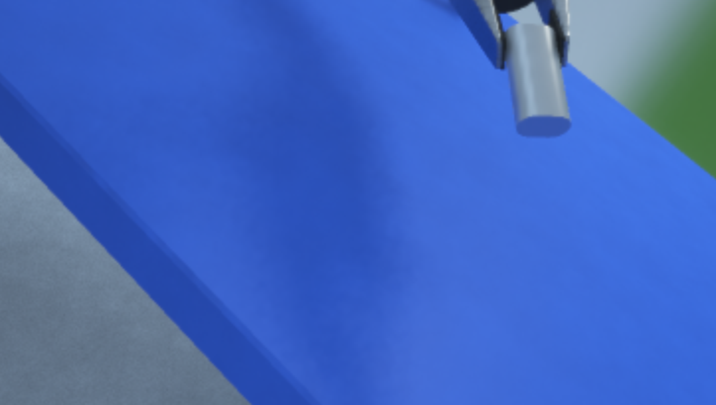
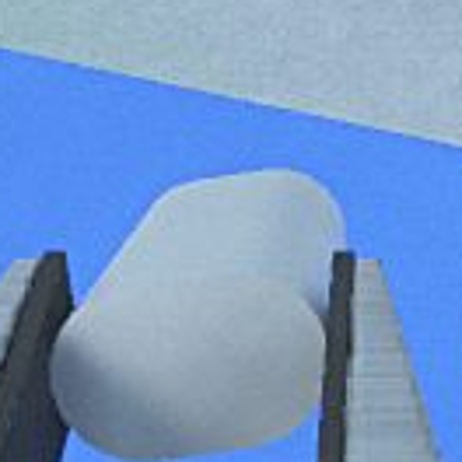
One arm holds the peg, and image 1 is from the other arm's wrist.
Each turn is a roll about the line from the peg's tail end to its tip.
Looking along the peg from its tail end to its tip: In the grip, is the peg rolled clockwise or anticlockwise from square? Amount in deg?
anticlockwise, 9°
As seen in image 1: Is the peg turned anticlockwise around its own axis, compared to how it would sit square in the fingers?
no
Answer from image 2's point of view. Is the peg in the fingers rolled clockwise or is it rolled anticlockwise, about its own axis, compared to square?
anticlockwise
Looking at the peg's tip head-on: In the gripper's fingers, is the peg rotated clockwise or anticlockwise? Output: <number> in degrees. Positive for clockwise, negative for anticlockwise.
9
